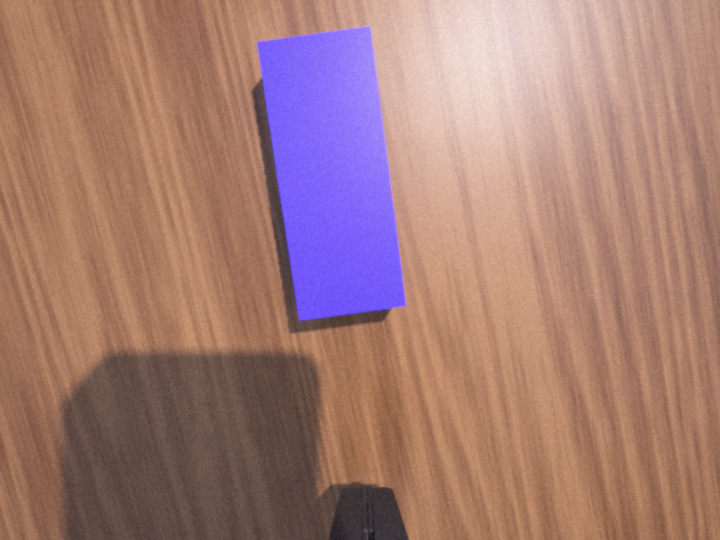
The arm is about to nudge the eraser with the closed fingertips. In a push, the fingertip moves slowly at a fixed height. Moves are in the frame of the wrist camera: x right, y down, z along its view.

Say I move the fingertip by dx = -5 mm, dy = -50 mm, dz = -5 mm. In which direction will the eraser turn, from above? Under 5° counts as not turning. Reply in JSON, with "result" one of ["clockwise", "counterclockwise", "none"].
{"result": "none"}
